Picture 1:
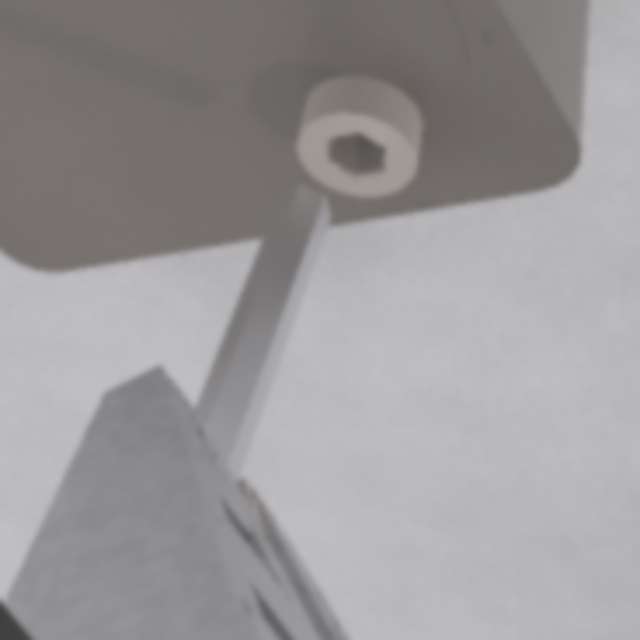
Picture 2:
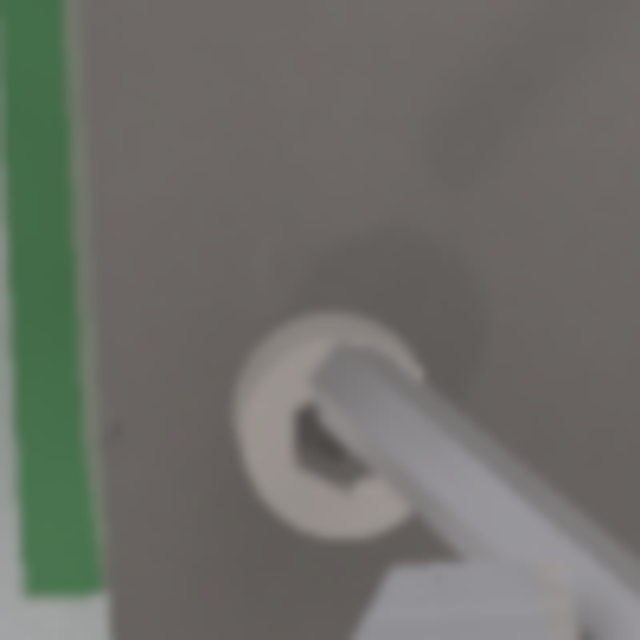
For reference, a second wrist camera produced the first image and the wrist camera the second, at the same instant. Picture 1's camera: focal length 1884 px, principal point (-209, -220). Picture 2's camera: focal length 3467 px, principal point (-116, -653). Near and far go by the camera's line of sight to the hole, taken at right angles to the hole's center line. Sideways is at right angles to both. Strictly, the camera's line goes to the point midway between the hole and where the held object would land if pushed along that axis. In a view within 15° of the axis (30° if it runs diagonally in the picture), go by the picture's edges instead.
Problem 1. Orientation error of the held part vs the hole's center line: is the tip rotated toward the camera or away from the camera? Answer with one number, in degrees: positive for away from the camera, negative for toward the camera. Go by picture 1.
10

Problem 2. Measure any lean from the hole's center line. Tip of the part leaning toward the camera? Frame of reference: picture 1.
No

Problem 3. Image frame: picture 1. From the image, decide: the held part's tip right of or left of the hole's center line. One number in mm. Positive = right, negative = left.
-3.0

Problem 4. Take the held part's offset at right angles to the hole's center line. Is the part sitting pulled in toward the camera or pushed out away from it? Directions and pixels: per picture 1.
Pushed out away from the camera, 2.0 mm.

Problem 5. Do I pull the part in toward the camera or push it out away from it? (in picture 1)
Pull it in toward the camera, 2.0 mm.

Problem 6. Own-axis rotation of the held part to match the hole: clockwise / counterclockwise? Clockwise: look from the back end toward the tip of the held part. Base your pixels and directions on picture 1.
clockwise

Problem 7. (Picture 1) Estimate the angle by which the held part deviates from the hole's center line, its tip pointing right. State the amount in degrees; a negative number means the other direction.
5

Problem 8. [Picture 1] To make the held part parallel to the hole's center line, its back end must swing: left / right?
right
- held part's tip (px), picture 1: (305, 205)
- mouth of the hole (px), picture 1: (356, 155)
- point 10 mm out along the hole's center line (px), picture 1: (338, 251)
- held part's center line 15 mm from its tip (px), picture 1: (260, 325)
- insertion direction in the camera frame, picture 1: [0.35, -0.57, 0.74]
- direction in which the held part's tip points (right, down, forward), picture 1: [0.44, -0.40, 0.81]
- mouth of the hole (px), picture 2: (342, 437)
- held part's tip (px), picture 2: (350, 384)
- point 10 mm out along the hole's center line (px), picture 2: (368, 503)
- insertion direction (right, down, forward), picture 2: [0.02, 0.03, 1.00]
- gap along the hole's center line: 4.6 mm
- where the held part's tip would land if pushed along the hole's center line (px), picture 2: (339, 358)
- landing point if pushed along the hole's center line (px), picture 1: (314, 163)
